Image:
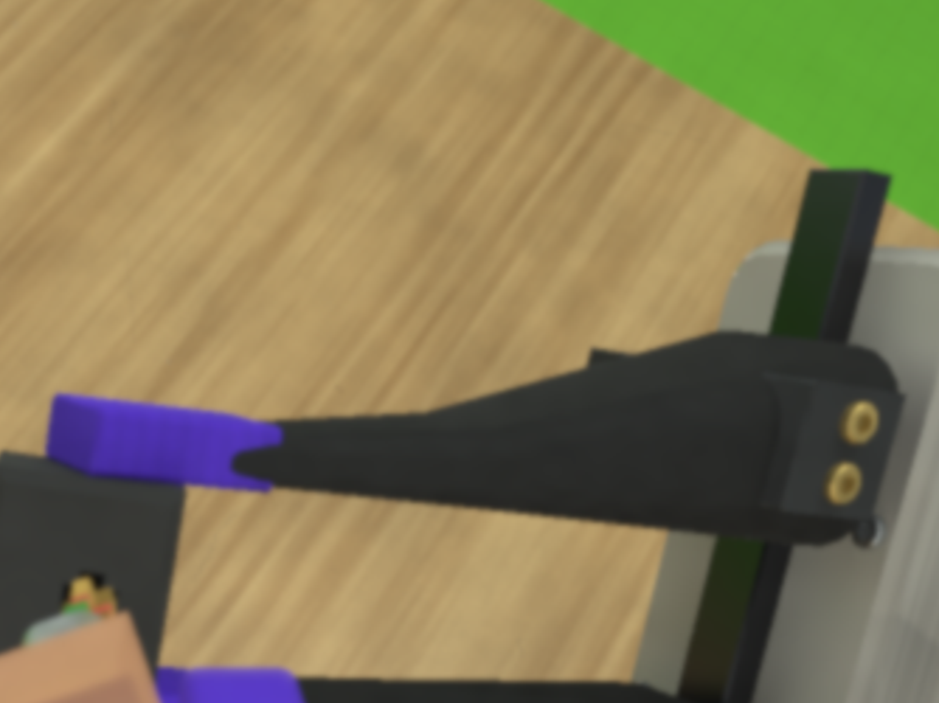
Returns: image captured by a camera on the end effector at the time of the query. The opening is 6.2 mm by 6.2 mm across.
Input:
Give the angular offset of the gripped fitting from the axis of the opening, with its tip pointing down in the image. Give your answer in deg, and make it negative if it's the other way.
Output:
0
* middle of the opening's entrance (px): (88, 600)
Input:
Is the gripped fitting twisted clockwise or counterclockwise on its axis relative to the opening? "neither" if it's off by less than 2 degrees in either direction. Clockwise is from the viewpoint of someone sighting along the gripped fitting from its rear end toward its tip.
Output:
counterclockwise
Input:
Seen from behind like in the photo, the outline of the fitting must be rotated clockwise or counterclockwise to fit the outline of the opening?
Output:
clockwise
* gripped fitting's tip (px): (89, 602)
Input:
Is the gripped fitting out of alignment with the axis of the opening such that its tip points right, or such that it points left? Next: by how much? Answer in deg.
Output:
0 degrees
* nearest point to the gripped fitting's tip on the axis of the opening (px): (87, 619)
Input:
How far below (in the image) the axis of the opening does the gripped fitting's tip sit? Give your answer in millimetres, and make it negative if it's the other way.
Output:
-2
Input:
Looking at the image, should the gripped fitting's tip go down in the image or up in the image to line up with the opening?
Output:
down
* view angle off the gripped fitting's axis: 11 degrees
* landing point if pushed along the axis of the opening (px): (90, 583)
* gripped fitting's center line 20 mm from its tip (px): (87, 639)
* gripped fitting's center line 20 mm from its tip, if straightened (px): (87, 639)
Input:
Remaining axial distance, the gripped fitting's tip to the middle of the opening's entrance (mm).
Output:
Can't tell exactly from nearly end-on: about 7 to 28 mm. A side view would settle it.
